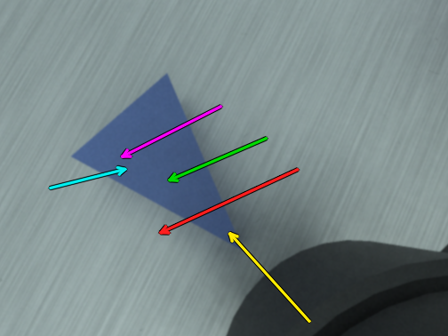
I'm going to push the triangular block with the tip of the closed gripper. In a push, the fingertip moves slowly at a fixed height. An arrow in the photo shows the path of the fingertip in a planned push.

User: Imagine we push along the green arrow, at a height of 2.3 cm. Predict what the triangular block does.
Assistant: It slides, and turns clockwise by about 40° (seen from above).
